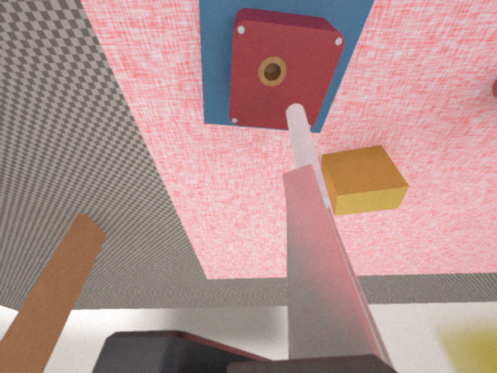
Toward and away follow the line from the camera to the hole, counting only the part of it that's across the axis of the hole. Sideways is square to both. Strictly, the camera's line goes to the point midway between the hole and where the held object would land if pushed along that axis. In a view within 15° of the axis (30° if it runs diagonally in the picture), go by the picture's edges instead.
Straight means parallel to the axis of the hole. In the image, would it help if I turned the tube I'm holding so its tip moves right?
No
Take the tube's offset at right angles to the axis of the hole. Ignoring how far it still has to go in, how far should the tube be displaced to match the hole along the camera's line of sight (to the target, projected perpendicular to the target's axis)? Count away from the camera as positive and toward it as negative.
-15 mm
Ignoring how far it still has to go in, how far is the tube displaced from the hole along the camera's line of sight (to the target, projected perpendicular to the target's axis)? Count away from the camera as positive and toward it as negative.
+15 mm
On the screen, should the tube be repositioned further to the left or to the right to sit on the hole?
It should be repositioned further to the left.
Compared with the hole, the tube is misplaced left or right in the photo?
Right
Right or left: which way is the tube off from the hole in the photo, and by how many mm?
Right, 8 mm
